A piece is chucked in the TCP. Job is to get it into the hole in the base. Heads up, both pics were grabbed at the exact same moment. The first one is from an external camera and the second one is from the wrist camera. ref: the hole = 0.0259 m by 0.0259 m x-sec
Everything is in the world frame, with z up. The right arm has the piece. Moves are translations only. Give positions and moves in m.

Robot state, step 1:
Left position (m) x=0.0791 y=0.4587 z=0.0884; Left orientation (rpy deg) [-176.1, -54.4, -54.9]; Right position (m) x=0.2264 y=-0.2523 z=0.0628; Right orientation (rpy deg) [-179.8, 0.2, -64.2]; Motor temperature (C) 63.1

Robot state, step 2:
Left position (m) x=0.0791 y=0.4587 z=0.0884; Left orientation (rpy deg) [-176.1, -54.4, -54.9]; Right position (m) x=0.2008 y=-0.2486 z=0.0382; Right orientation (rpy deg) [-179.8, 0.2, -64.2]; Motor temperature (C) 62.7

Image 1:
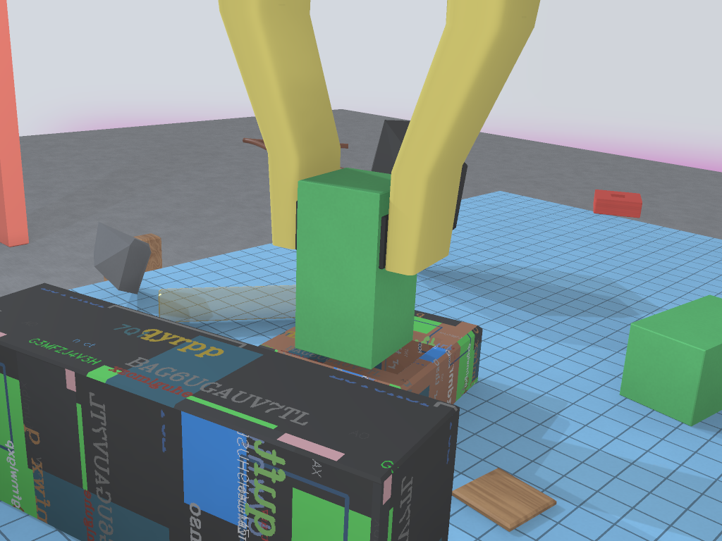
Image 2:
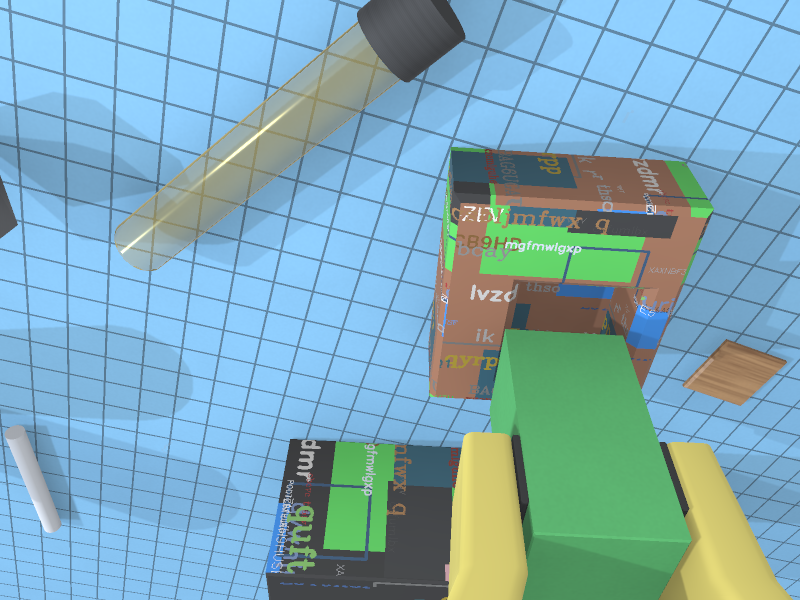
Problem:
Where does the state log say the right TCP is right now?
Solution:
x=0.2008 y=-0.2486 z=0.0382
